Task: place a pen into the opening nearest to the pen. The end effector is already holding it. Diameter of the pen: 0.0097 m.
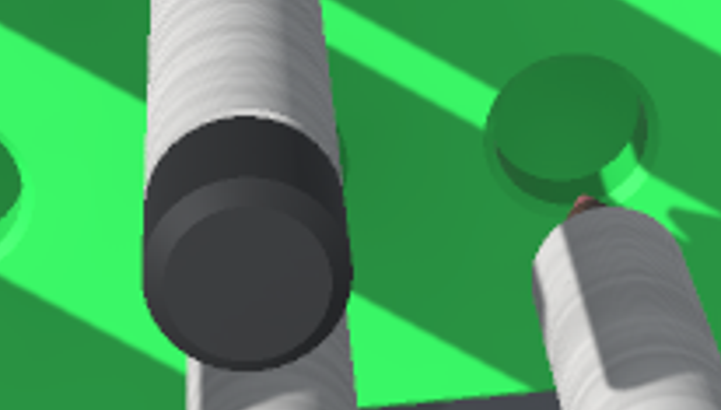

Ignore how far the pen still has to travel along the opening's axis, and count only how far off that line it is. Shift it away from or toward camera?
Toward
